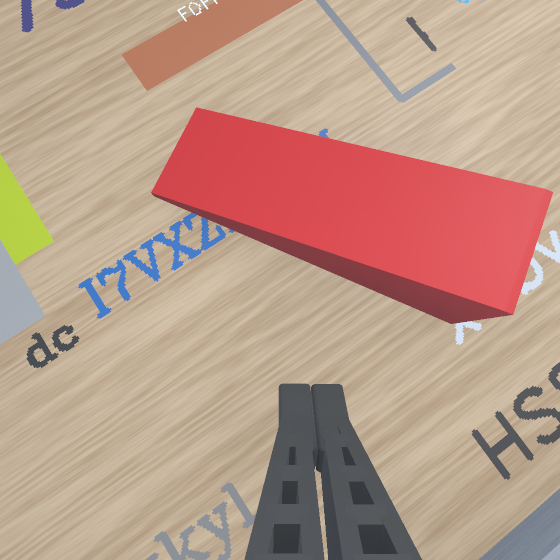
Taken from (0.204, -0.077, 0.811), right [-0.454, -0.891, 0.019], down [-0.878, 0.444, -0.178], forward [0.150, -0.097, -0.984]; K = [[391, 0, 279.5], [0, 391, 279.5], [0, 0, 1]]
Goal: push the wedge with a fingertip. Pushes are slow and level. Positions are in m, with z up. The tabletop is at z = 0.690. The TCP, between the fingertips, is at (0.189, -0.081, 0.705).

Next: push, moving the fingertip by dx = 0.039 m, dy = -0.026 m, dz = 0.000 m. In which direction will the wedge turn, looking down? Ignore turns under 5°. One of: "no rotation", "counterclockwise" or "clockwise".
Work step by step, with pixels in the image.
The push goes from (309, 394) to (325, 224).
In the image, it goes mostly up.
The center of mass is at (367, 219). Projected to the push's height, it's at (370, 215).
The push's line passes left of the center of mass.
Pushing up, left of the center of mass, turns it clockwise.
Answer: clockwise

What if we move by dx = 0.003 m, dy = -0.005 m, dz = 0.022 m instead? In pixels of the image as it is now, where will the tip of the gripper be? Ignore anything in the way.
(334, 378)

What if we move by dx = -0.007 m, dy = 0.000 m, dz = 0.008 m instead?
(325, 423)

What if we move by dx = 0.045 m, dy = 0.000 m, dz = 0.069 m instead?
(174, 77)
